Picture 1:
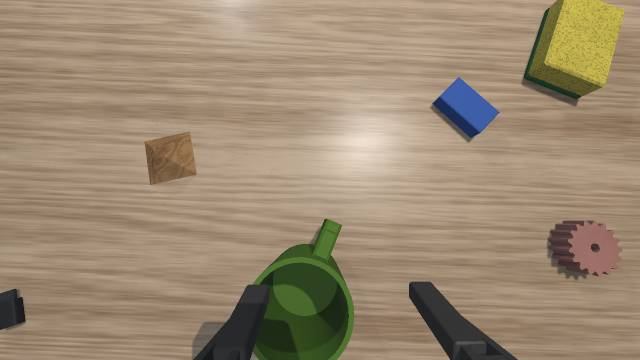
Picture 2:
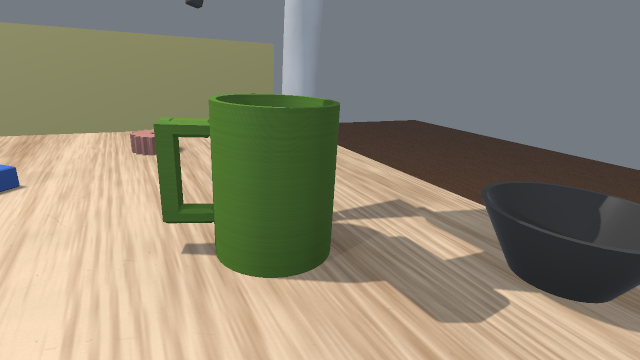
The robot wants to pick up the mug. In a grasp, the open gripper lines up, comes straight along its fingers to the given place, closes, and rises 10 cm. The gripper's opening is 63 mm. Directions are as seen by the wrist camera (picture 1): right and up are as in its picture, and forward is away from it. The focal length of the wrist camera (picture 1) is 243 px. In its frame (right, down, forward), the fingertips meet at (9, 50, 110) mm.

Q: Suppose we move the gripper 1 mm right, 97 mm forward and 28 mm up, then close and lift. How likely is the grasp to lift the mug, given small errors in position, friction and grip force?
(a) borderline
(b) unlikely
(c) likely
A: b

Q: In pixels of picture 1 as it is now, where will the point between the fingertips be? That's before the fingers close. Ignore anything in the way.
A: (331, 206)
